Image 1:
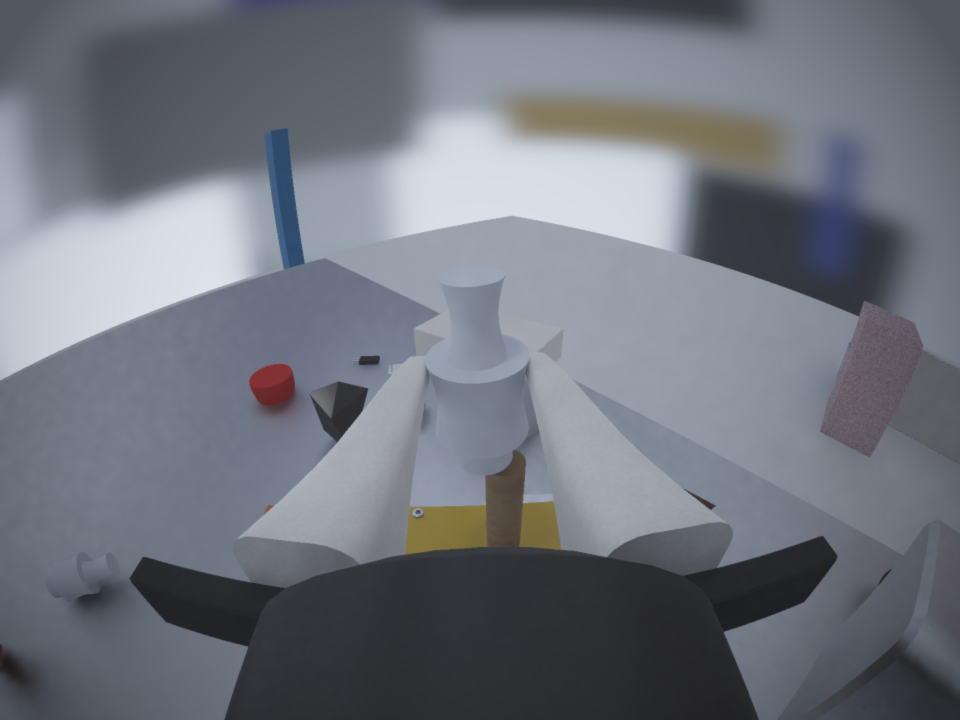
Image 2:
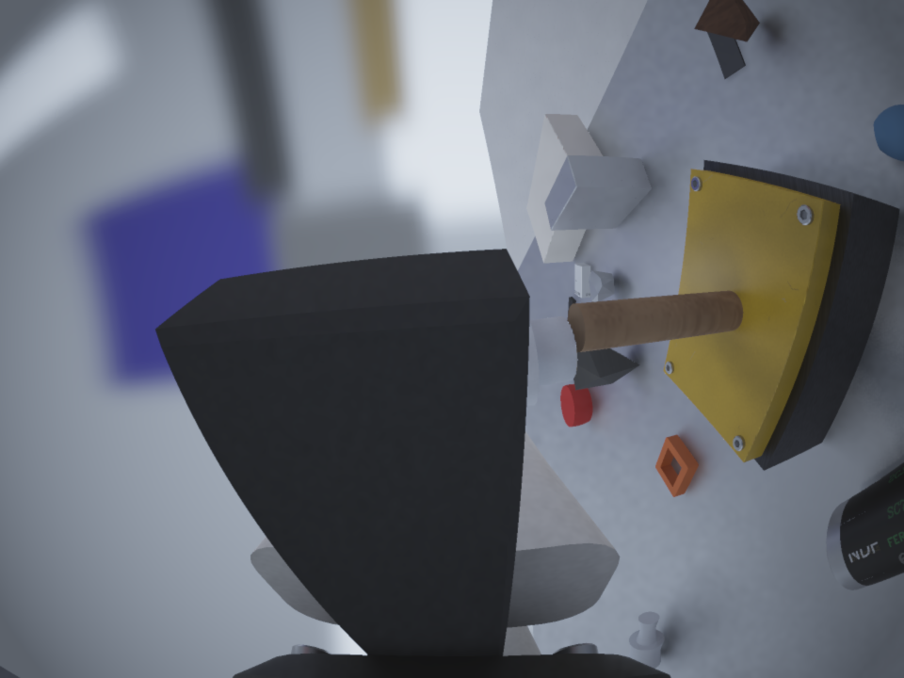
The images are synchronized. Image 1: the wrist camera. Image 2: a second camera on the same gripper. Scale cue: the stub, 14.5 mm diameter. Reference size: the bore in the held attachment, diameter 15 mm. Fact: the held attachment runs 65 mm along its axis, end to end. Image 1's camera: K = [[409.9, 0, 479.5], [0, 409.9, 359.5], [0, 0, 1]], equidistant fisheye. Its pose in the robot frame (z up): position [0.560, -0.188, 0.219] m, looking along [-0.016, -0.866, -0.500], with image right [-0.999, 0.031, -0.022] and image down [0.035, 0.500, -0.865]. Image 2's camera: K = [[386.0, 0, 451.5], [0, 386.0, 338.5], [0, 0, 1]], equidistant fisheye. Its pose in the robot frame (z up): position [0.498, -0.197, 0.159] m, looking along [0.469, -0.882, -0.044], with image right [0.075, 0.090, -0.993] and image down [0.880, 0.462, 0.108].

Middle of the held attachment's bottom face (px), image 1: (484, 455)
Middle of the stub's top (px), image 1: (505, 461)
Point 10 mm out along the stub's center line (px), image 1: (505, 440)
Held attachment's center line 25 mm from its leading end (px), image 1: (480, 397)
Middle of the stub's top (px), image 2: (575, 328)
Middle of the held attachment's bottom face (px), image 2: (566, 348)
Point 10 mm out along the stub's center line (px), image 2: (544, 331)
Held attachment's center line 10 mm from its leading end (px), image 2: (535, 353)
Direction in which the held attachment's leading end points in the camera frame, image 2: [0.99, -0.14, 0.02]
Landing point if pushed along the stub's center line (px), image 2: (572, 347)
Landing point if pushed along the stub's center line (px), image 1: (484, 460)

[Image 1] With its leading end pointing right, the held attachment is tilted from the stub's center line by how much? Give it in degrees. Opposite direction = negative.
+2

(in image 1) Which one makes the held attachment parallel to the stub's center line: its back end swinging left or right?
Right

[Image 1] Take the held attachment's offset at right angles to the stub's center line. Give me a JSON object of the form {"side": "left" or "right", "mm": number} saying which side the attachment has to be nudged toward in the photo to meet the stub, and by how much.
{"side": "right", "mm": 7.5}

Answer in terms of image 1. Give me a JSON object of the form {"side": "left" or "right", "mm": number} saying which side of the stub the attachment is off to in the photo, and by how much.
{"side": "left", "mm": 7.5}

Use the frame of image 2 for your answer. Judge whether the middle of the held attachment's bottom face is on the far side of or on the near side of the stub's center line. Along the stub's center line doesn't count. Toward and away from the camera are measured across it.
Far side
